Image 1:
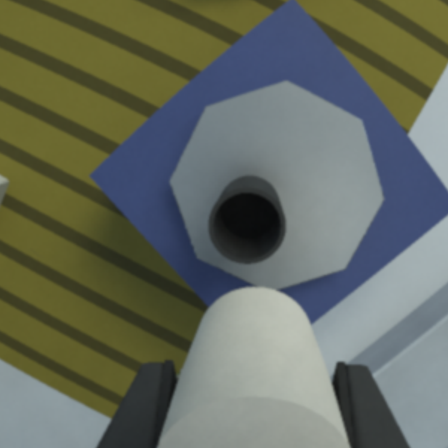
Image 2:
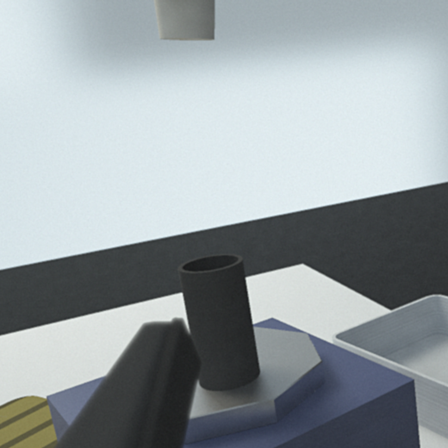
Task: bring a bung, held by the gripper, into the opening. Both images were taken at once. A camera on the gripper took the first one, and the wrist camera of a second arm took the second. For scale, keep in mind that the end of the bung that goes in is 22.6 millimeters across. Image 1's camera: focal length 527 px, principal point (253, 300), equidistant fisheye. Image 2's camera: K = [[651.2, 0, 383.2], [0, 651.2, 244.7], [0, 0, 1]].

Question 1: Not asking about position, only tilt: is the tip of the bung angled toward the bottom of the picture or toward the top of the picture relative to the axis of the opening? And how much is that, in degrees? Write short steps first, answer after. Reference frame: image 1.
Tip at (255, 339)
20 mm back along its center line: (254, 405)
If it were straight, that would be at (254, 393)
The difference has a component of 12.4 px toward the bottom of the picture
At about 6.16 px/mm, that's 12.4 / 6.16 = 2.0 mm
Its back end leans asin(2.0 / 20) = 6° that way, so its tip points toward the top of the picture
Answer: Up, 6°
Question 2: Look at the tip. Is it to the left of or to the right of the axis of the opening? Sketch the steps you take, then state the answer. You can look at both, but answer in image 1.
Tip at (255, 339), opening at (247, 226)
Gap along the axis ≈ 87.8 mm
Pushed straight in, it lands at (256, 239)
Its miss has a component of 9.6 px right
Scale that way ≈ 3.0 px/mm
Offset = 9.6 / 3.0 = 3.2 mm
Answer: Right
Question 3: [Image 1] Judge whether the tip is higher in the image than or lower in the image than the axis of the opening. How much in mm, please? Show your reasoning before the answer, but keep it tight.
Tip at (255, 339), opening at (247, 226)
Gap along the axis ≈ 87.8 mm
Pushed straight in, it lands at (256, 239)
Its miss has a component of 13.6 px toward the bottom of the picture
Scale that way ≈ 2.94 px/mm
Offset = 13.6 / 2.94 = 4.6 mm
Answer: Lower, 4.6 mm
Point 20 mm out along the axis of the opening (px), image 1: (245, 237)
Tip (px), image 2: (187, 39)
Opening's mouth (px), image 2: (210, 263)
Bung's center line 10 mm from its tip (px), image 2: (185, 11)
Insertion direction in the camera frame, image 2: [0.09, 0.96, 0.26]
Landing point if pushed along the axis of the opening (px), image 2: (223, 259)
